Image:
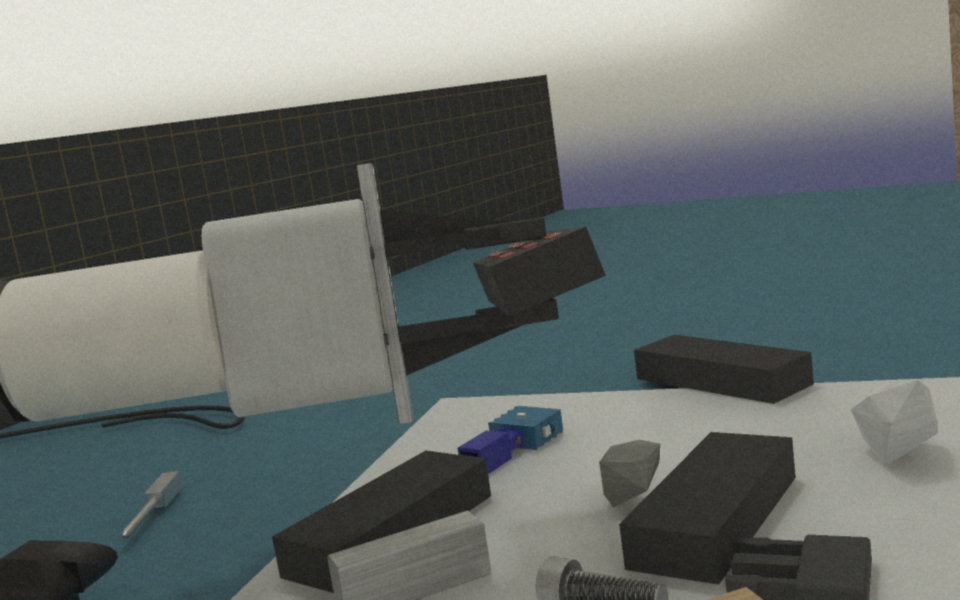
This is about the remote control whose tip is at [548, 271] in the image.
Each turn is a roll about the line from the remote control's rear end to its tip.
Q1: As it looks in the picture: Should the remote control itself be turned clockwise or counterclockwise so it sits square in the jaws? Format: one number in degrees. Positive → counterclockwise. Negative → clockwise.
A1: -13.7
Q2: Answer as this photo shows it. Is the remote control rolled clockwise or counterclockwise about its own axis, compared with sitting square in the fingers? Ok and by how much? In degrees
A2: 13.7° counterclockwise
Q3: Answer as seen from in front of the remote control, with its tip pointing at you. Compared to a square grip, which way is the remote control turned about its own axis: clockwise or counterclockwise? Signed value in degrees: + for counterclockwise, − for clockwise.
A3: +13.7
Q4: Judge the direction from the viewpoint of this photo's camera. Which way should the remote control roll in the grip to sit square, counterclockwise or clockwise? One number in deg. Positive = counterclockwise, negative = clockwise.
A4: -13.7
